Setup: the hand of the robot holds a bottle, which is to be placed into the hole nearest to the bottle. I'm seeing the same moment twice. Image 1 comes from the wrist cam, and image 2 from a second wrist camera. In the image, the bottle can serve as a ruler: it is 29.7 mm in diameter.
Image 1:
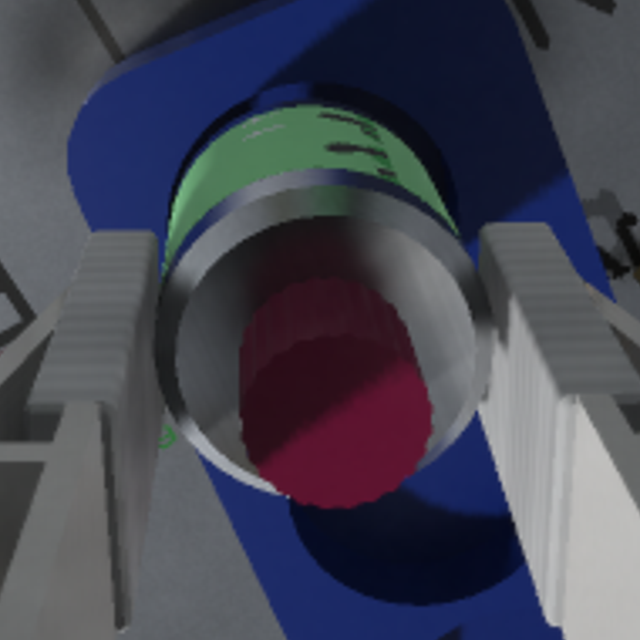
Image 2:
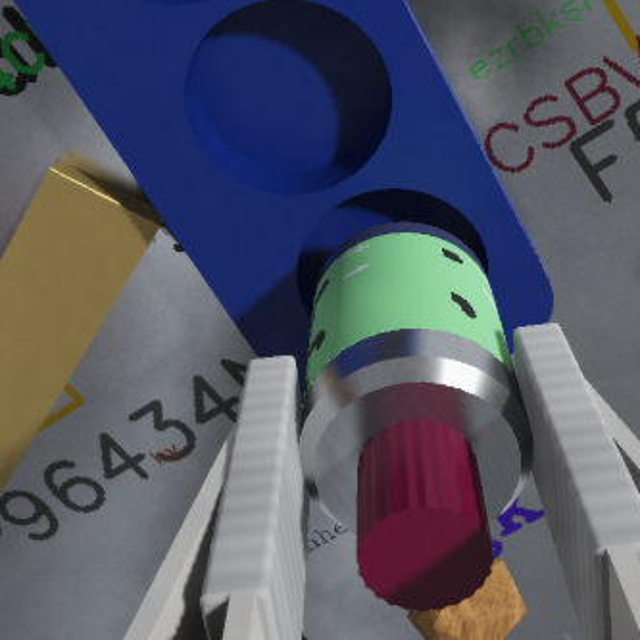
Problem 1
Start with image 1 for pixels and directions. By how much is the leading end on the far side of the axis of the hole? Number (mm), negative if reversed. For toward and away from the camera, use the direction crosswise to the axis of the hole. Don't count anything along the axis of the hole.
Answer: -1.5
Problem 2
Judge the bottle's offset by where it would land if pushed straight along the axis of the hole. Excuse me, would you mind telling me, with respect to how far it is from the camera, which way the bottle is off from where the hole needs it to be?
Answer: Too near the camera
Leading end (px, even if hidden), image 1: (303, 223)
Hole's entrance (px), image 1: (313, 225)
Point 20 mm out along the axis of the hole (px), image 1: (323, 287)
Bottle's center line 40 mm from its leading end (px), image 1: (328, 375)
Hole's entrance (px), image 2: (392, 275)
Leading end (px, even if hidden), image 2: (401, 293)
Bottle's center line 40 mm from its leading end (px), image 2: (419, 492)
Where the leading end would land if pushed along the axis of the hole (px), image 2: (400, 281)
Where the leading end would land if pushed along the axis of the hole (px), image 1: (302, 214)
